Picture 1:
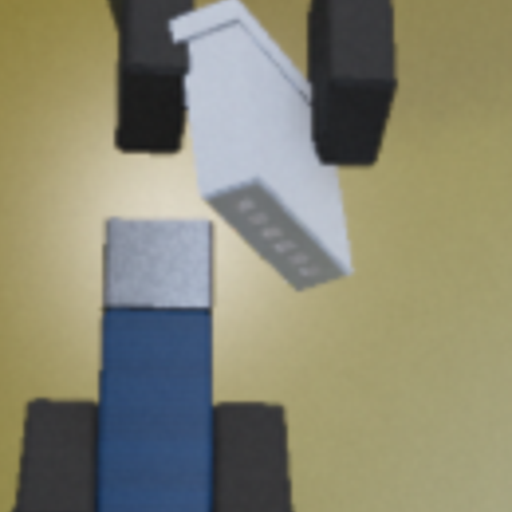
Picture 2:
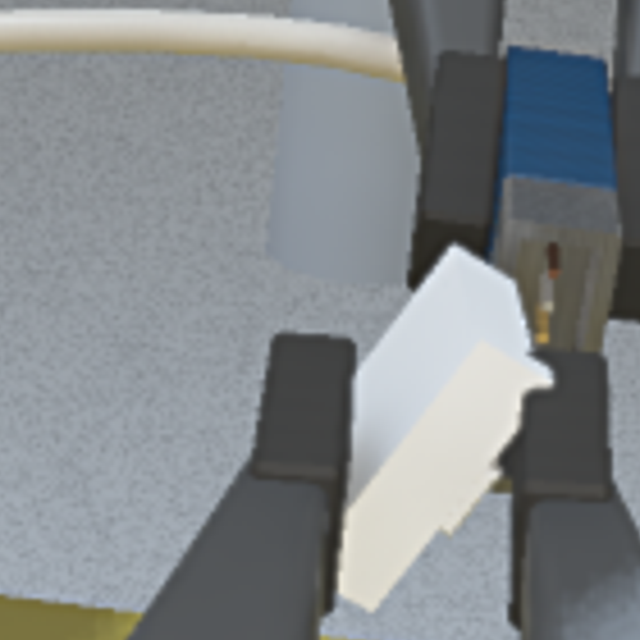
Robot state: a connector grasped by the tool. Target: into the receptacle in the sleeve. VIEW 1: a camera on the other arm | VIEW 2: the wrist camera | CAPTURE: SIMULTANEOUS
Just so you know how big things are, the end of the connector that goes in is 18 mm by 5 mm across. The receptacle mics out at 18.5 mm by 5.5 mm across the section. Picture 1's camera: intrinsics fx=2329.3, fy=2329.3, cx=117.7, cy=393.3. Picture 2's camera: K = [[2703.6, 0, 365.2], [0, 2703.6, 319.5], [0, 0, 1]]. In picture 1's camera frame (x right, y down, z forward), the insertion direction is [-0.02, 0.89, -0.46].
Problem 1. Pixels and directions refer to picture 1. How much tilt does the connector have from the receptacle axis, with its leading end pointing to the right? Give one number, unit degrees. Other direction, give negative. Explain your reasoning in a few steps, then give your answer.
Leading end at [278, 239]
10 mm back along its center line: [264, 131]
If it were straight, that would be at [277, 132]
The difference has a component of 13.9 px to the left
At about 12.58 px/mm, that's 13.9 / 12.58 = 1.1 mm
Its back end leans asin(1.1 / 10) = 6° that way, so its leading end points to the right
So: 6

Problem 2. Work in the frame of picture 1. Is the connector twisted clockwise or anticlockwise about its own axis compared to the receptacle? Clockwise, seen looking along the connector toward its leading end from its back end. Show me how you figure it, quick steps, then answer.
Across its leading end, its midline runs from [249, 249] to [308, 229]
Matched to the receptacle, that would run from [246, 241] to [310, 236]
So it's rolled about 28° clockwise
So: Clockwise

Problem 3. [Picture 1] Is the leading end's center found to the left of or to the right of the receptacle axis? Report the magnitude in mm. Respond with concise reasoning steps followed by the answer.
Leading end at [278, 239], receptacle at [157, 290]
Gap along the axis ≈ 4.3 mm
Pushed straight in, it lands at [279, 286]
Its miss has a component of 121.5 px to the right
Scale that way ≈ 12.99 px/mm
Offset = 121.5 / 12.99 = 9.4 mm
So: 9.4 mm right

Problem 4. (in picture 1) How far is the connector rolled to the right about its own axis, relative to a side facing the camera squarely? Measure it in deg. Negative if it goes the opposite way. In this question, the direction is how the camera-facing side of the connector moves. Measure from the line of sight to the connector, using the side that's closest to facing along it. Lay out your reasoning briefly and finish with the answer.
Across its leading end, its midline runs from [249, 249] to [308, 229]
Square to the camera, that would run from [246, 243] to [310, 234]
So it's rolled about 20° to the left
So: -20

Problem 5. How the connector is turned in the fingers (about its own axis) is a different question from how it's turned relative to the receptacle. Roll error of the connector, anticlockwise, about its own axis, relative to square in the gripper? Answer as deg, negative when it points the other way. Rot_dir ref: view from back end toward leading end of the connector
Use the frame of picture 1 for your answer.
-32
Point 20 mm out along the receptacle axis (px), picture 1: [161, 77]
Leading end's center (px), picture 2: [405, 362]
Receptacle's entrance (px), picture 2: [540, 364]
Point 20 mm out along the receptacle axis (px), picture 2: [542, 509]
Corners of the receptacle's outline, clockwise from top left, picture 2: [520, 238], [601, 249], [558, 485], [481, 475]
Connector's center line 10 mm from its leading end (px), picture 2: [417, 433]
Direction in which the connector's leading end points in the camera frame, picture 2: [-0.06, -0.44, 0.90]
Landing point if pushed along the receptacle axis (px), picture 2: [407, 334]
